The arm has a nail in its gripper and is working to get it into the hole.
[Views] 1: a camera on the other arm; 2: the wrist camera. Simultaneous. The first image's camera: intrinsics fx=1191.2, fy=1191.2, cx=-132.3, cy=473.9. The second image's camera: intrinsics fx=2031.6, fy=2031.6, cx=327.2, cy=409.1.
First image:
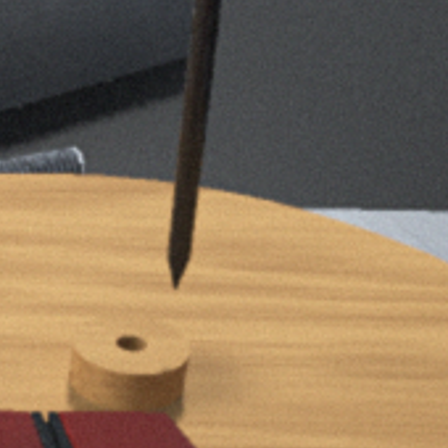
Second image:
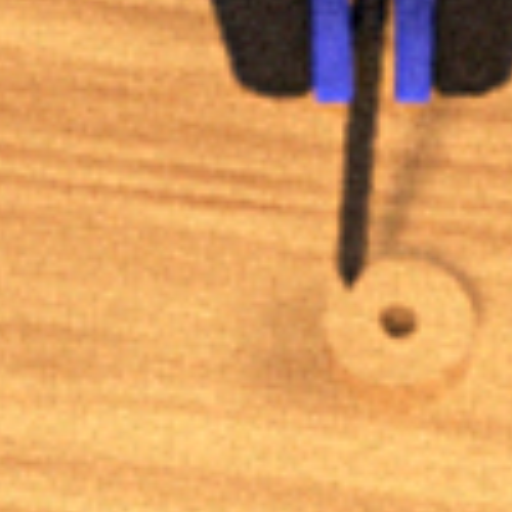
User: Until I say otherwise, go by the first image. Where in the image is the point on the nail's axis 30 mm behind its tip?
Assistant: [206, 10]
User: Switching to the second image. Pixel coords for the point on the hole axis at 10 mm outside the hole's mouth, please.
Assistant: [399, 259]
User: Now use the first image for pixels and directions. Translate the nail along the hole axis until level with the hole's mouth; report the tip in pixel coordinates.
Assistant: [166, 338]
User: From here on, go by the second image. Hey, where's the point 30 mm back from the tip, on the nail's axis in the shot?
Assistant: [365, 67]
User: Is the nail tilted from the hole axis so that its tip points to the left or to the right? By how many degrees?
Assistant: Left, 3.0 degrees
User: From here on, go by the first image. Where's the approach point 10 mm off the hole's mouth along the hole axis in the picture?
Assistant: [143, 263]
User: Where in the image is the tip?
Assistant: [175, 288]
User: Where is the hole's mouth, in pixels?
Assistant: [131, 343]
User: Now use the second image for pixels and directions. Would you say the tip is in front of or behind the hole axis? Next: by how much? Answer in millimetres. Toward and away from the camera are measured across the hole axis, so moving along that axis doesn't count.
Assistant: In front, 0.7 mm
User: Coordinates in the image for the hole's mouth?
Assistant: [398, 320]
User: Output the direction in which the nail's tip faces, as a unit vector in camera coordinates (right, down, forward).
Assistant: [-0.03, 0.48, 0.88]
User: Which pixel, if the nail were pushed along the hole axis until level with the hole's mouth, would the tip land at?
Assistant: [349, 328]
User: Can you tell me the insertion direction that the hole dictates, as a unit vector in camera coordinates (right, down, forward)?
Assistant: [0.02, 0.48, 0.88]
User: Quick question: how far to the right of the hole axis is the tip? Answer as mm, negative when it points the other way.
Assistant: -4.3
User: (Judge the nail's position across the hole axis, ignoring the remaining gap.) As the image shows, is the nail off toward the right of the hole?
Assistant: No
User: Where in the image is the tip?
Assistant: [348, 289]
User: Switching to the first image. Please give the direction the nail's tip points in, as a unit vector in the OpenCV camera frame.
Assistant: [0.06, 0.79, 0.61]
